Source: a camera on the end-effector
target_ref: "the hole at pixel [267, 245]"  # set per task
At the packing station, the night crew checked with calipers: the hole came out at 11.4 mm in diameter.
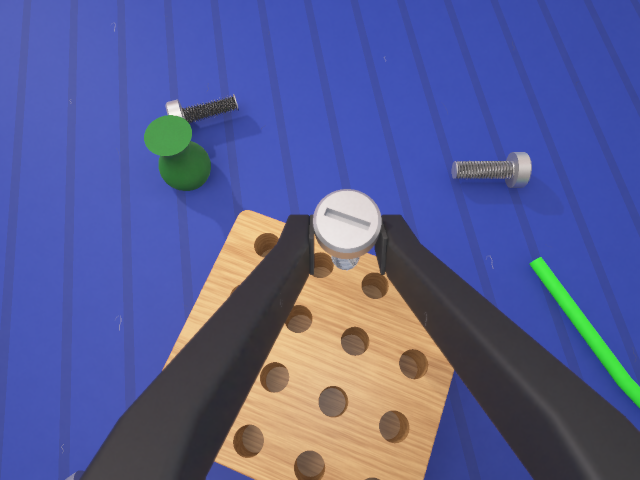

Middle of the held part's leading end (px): (345, 257)
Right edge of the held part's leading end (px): (358, 255)
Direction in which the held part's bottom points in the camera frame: [0.04, 0.31, 0.95]
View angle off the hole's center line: 20°
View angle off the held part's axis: 16°
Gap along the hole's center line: 31 mm
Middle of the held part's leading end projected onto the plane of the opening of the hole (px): (341, 279)

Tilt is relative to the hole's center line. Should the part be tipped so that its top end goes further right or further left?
right

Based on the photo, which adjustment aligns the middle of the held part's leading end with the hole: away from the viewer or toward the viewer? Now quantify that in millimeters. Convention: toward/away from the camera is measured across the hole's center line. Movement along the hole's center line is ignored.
Away, 19 mm

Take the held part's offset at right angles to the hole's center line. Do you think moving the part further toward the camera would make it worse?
Yes
